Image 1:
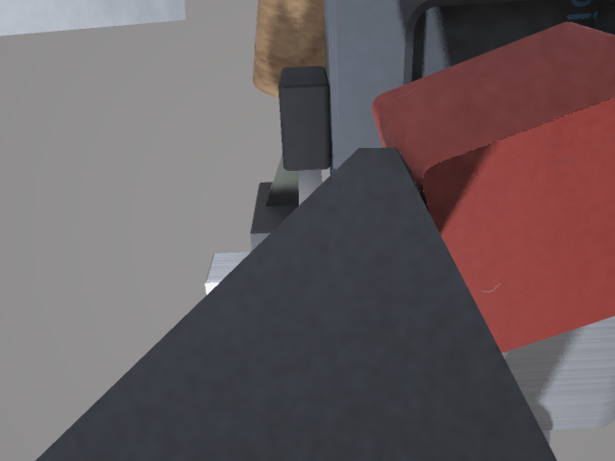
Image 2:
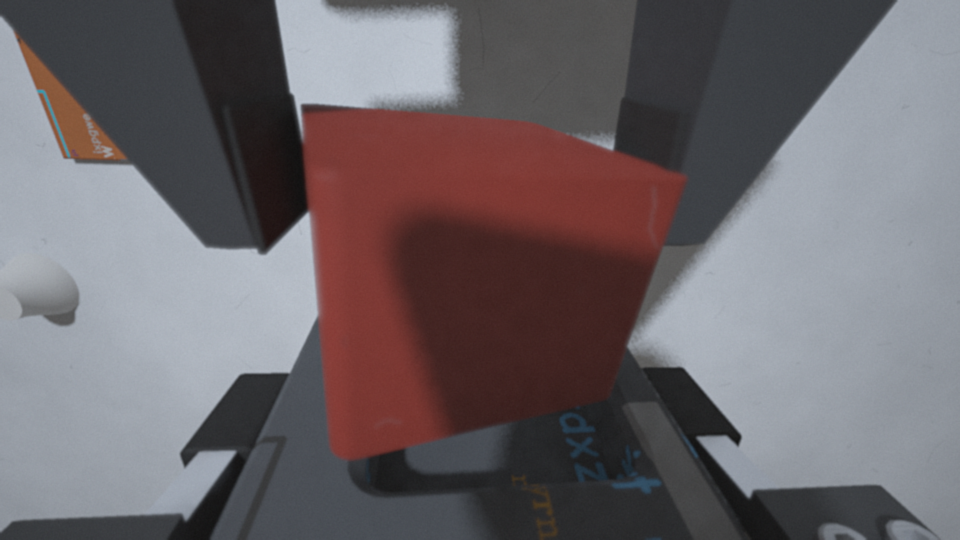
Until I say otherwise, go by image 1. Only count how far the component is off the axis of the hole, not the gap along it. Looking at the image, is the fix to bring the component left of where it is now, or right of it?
The fix is to bring it right.
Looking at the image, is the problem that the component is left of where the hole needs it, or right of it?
It's left of it.
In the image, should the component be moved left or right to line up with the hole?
Right
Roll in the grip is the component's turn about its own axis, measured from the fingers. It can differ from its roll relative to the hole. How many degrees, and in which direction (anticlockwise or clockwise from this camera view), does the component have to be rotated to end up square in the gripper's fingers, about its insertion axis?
19°, clockwise
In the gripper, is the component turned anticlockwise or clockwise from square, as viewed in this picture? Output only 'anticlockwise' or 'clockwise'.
anticlockwise
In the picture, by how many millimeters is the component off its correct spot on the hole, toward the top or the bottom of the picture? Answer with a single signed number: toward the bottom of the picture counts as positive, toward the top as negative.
+4 mm
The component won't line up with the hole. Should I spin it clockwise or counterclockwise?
Spin it 17° clockwise.
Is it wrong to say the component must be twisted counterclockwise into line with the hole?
Yes
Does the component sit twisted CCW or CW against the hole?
It sits twisted 17° CCW.
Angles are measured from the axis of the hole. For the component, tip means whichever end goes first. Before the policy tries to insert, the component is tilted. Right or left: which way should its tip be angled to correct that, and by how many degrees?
Right, 4 degrees
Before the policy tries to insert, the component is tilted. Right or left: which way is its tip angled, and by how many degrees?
Left, 4 degrees
